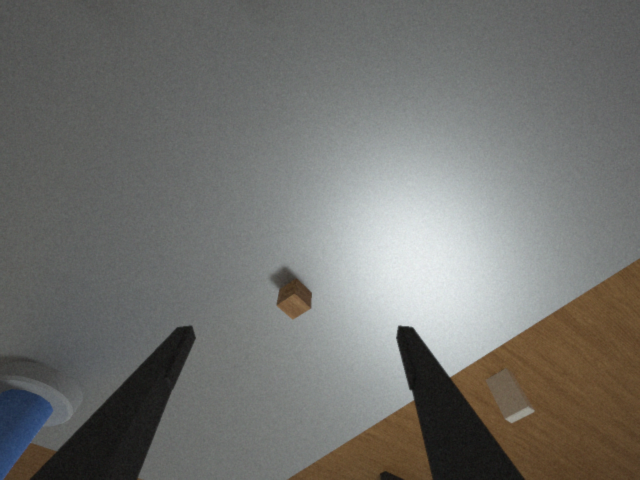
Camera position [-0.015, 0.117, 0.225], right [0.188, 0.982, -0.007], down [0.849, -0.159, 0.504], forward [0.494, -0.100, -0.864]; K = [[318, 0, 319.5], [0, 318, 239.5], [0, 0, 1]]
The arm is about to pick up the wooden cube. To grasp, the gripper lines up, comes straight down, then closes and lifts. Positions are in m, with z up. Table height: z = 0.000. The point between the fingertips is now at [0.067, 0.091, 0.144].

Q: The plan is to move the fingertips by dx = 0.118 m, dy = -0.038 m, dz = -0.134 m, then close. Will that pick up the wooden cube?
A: No

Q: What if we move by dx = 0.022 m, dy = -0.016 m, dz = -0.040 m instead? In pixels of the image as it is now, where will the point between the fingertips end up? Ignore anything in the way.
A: [279, 306]

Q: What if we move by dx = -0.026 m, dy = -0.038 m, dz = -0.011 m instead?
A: [177, 271]
